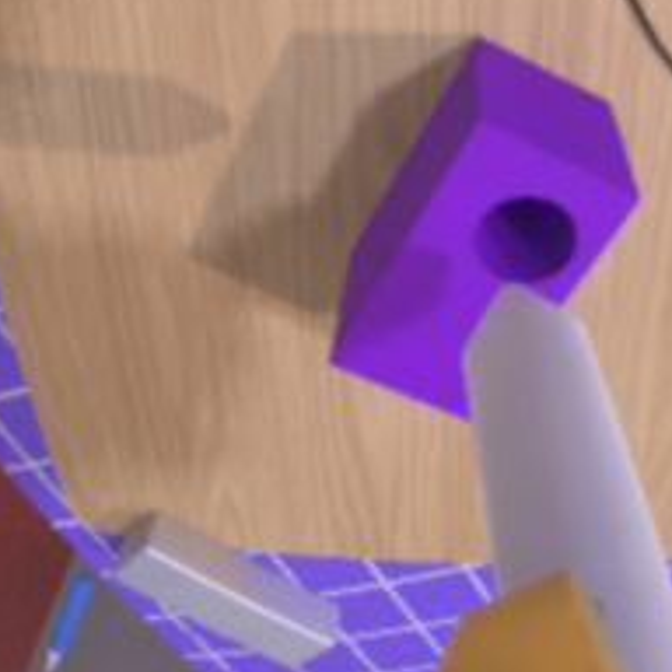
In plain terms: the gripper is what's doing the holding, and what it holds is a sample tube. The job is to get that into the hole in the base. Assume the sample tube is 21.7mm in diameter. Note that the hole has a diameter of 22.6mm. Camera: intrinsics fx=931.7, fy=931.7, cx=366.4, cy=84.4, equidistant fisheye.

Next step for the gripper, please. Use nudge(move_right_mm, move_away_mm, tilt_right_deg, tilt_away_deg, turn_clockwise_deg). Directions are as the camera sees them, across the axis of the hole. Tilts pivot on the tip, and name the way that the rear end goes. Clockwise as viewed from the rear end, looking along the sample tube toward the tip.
nudge(3.5, 5.0, -6, 4, 0)
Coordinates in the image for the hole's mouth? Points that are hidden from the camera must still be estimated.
(525, 241)
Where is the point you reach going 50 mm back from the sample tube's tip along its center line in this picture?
(557, 479)
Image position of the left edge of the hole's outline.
(473, 245)
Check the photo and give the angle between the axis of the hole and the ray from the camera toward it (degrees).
34 degrees
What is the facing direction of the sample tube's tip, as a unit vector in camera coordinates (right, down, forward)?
[0.00, -0.33, 0.94]
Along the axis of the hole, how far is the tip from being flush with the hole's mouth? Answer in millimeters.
25.5 mm
